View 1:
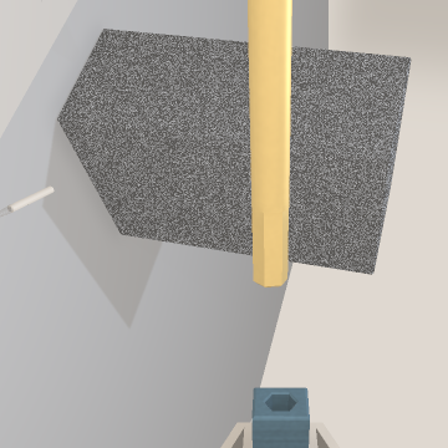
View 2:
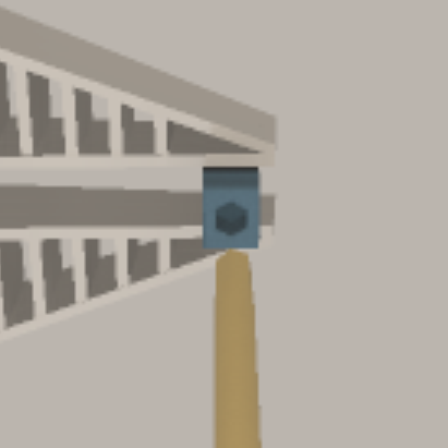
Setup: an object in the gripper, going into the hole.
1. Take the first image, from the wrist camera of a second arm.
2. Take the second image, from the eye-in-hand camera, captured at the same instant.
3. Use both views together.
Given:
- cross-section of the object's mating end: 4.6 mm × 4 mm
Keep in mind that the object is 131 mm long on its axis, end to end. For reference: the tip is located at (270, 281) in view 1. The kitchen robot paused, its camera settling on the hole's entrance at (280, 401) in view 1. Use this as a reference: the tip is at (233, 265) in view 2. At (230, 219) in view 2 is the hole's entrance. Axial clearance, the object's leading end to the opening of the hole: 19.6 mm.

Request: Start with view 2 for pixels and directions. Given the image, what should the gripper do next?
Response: Twist the object 11° clockwise, as seen from its back end. Shift the object 1.5 mm farther from the camera. Then push it straight in.
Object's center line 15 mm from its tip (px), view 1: (270, 165)
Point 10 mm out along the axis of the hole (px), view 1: (281, 344)
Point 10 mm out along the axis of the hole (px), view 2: (230, 247)
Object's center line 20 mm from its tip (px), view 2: (235, 333)
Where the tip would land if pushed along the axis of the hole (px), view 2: (233, 208)
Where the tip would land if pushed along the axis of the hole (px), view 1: (270, 399)
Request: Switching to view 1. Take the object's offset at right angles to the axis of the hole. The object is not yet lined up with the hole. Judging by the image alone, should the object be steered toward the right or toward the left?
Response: Toward the right
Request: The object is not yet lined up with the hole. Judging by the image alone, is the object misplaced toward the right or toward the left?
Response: Toward the left
